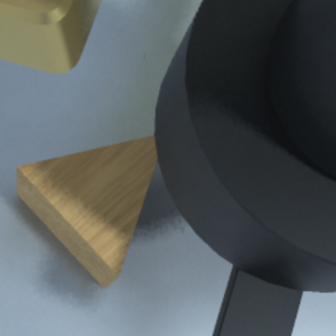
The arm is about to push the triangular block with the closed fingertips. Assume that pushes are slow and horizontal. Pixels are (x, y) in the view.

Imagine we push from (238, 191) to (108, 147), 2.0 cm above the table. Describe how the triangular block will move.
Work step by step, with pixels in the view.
In the view, it goes mostly left.
The center of mass is at (94, 203).
The push's line passes above the center of mass.
Pushing left, above the center of mass, turns it counterclockwise.
Answer: It slides, and turns counterclockwise by about 40° (seen from above).
